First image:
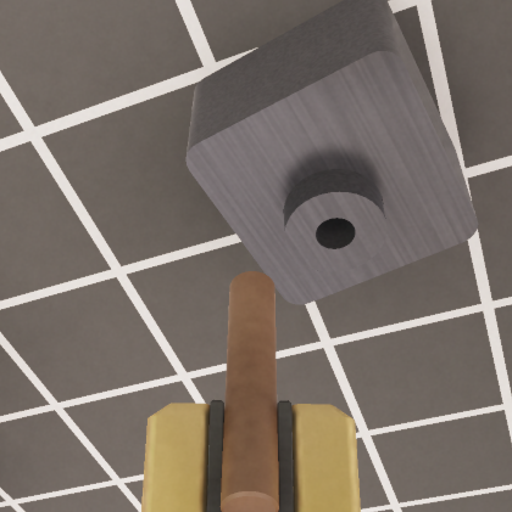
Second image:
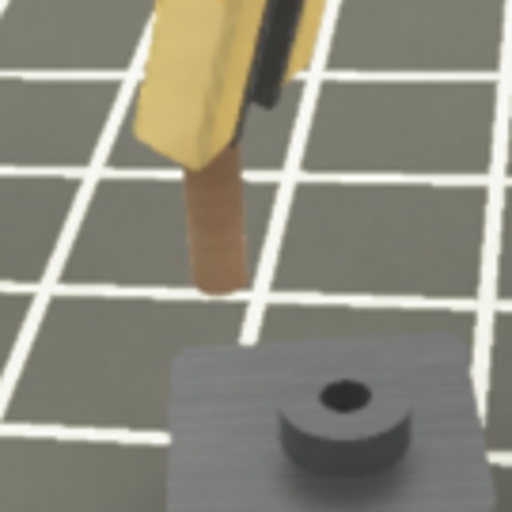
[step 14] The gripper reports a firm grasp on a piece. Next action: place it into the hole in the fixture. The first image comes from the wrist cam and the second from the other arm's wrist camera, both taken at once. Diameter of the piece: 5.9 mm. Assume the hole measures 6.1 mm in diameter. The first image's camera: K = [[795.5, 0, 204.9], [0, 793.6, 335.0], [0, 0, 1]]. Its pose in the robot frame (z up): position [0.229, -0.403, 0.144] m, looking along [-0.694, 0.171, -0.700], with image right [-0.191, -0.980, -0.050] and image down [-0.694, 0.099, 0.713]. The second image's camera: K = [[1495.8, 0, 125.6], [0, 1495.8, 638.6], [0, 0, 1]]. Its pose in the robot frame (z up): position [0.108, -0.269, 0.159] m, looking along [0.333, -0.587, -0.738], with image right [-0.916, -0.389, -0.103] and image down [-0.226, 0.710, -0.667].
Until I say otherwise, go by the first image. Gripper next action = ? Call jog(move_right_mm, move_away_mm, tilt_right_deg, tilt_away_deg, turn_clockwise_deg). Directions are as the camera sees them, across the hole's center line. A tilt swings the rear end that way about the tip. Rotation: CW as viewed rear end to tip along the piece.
jog(12.0, 9.4, 0, 0, 0)
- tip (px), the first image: (252, 286)
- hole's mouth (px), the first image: (335, 233)
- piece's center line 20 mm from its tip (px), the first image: (250, 405)
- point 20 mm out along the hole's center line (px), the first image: (344, 324)
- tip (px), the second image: (220, 283)
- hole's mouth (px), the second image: (345, 396)
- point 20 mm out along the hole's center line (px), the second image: (346, 250)
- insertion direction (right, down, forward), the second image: [0.10, 0.67, 0.74]
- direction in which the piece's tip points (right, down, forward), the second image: [0.11, 0.67, 0.73]
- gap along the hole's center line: 21.7 mm
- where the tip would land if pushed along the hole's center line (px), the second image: (230, 440)
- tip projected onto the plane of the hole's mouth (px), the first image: (253, 189)
